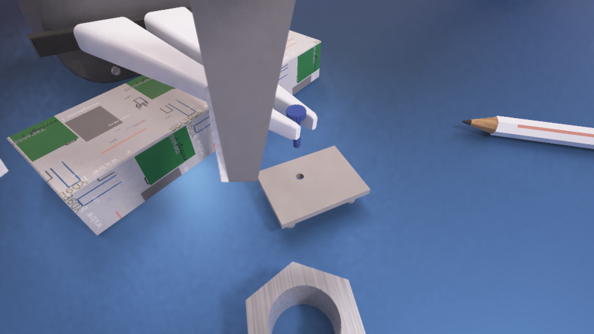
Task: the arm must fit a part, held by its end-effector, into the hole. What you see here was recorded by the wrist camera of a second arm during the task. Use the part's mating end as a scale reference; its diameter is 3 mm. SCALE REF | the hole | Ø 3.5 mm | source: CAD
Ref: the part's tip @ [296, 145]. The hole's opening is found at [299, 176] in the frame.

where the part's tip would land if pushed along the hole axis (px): [296, 176]
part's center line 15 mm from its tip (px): [296, 115]
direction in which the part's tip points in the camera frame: [0.02, 0.67, 0.74]
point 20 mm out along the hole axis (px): [300, 142]
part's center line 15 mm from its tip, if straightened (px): [297, 114]
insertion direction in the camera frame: [0.00, 0.68, 0.73]
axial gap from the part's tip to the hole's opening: 18.6 mm
